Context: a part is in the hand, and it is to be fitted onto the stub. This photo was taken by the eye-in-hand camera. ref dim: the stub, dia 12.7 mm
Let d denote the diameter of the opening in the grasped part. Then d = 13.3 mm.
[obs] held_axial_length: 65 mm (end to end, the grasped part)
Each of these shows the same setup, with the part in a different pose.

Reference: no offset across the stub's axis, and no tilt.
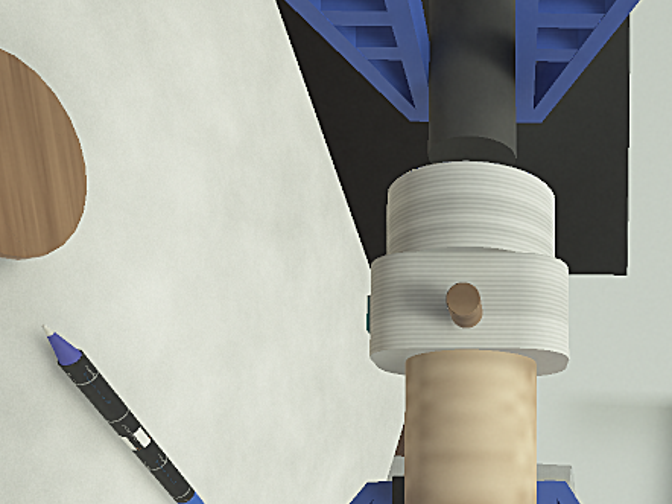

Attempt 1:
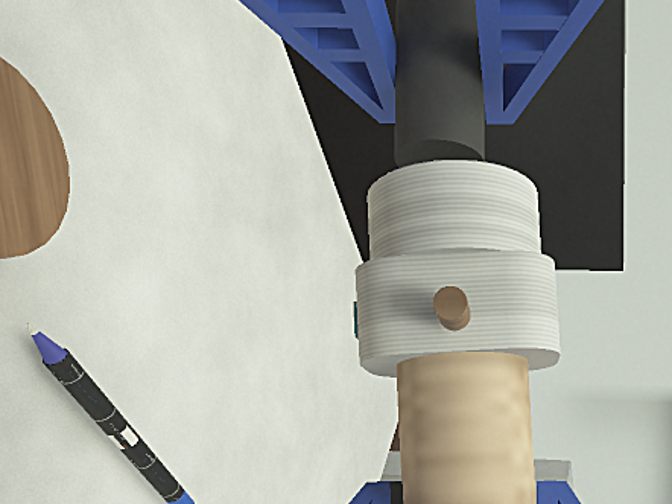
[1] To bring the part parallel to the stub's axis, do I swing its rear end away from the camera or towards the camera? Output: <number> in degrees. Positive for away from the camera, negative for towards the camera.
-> -1
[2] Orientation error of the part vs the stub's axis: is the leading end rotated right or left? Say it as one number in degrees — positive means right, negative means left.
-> -3

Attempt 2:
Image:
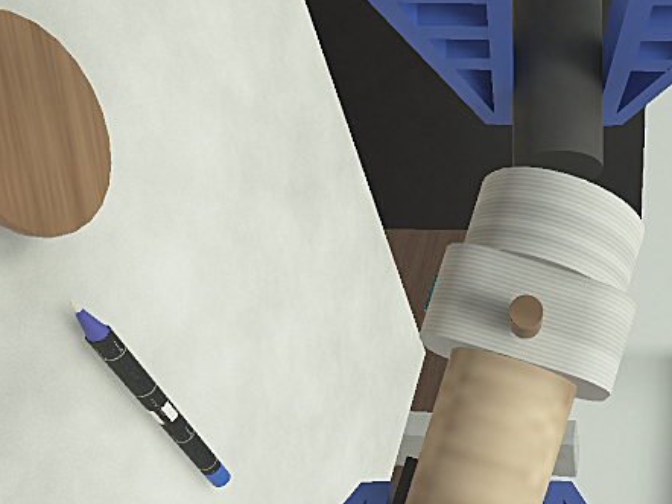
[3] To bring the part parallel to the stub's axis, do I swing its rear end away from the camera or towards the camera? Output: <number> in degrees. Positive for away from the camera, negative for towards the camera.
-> 3
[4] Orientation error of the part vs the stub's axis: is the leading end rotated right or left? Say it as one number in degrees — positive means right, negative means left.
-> 17

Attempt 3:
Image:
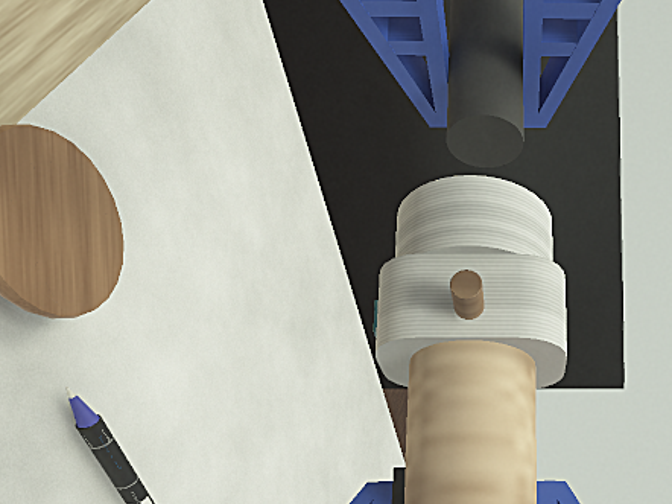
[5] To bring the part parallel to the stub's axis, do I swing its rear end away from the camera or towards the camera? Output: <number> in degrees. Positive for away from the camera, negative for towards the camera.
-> 0
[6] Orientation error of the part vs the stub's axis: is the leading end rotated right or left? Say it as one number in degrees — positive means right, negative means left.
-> 0

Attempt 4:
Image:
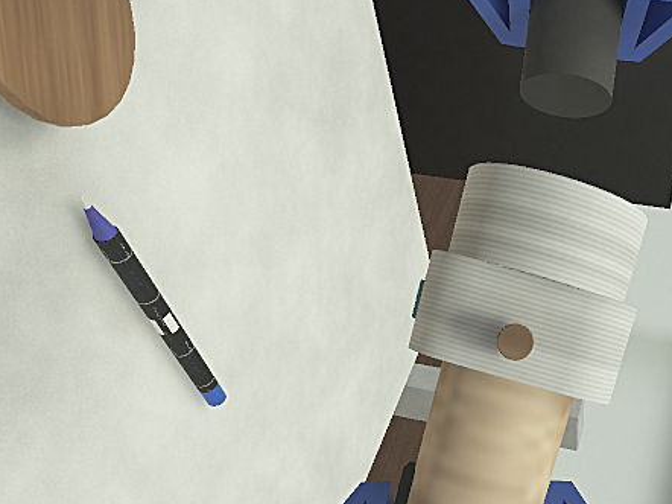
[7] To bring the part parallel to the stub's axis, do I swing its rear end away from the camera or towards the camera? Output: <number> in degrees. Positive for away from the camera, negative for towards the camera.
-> -8
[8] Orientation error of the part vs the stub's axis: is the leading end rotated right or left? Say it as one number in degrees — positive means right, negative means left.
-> 9

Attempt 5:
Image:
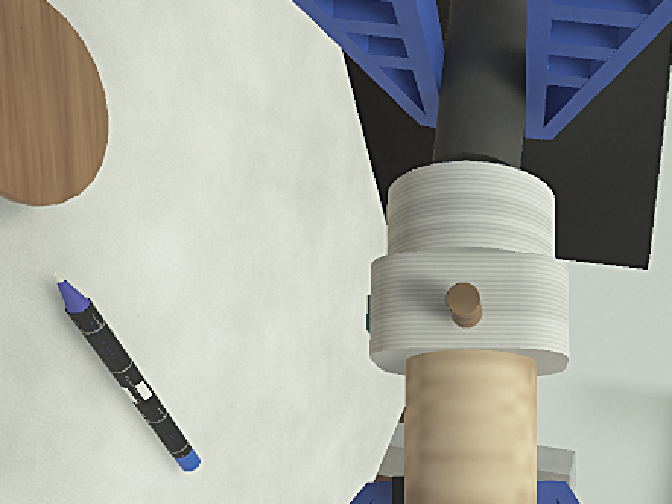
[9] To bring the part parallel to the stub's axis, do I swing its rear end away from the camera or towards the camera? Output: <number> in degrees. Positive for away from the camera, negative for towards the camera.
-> 2
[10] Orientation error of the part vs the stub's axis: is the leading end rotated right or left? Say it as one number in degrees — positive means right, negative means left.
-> -6

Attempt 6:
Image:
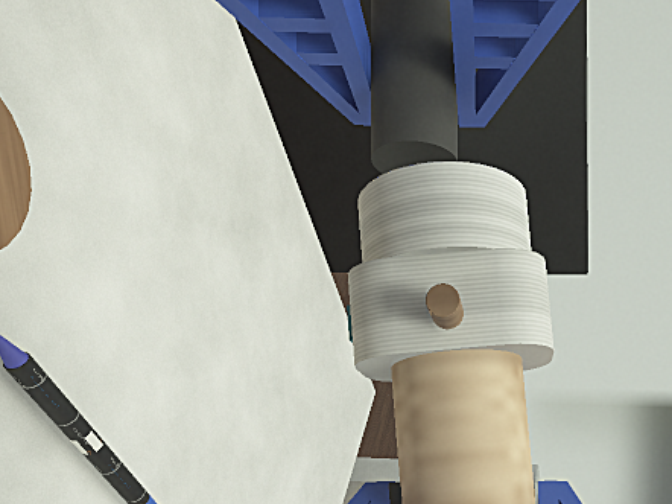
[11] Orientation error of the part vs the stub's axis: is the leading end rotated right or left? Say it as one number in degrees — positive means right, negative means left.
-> -4

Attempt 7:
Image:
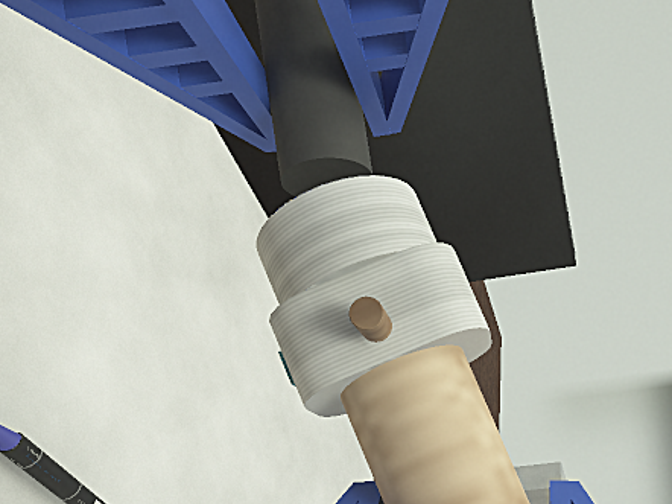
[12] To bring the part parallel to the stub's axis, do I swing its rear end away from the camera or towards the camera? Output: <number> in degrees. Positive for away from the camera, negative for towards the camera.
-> 3
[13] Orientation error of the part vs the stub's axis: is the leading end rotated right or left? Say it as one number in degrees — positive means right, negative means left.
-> -14
